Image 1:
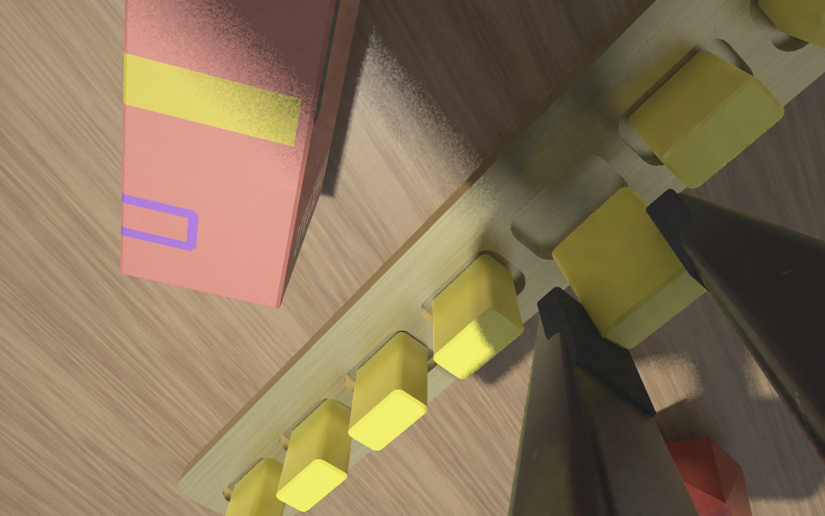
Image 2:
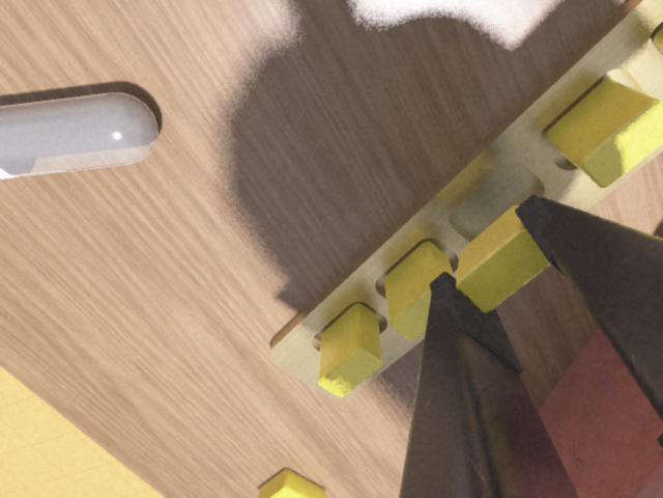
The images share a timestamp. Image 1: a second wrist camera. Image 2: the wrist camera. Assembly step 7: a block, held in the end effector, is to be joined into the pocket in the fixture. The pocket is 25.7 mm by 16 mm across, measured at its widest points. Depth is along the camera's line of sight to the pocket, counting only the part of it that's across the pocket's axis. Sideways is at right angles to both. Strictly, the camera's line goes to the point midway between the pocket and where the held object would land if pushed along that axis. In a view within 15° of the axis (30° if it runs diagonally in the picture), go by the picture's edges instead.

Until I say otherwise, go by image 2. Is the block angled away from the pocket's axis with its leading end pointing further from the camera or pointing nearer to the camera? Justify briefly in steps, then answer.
Leading end at (499,242)
20 mm back along its center line: (502,268)
If it were straight, that would be at (524,287)
The difference has a component of 23.0 px nearer to the camera
At about 3.63 px/mm, that's 23.0 / 3.63 = 6.3 mm
Its rear end leans asin(6.3 / 20) = 18° that way, so its leading end points further from the camera
Answer: Further
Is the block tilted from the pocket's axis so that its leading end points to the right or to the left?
Right
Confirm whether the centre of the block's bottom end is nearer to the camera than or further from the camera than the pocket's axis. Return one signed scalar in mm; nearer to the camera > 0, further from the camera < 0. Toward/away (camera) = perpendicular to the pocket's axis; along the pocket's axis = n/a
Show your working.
Image 2: leading end at (499,242), pocket at (496,205)
Image 1: leading end at (598,228), pocket at (568,209)
Let g be the gap along the axis, d the offset away from image 2's camera, and s the offset to the right in image 2
s ≈ -4.0 mm
In image 2 it looks 8.5 mm out along the axis: 0.51 g + 0.86 d + 0.02 s = 8.5
In image 1 it looks 5.8 mm out along the axis: 0.49 g - 0.87 d + 0.11 s = 5.8
Solving: g = 14.8 mm, d = 1.2 mm
Answer: -1.2
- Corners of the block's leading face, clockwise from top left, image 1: (551,251), (623,185), (646,204), (576,266)
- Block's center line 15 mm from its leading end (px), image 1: (636,280)
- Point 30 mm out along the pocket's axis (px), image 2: (532,263)
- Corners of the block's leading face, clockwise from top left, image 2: (460,253), (516,205), (541,230), (484,276)
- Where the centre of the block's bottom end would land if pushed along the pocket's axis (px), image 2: (485,216)
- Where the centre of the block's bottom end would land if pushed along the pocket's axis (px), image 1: (582,196)
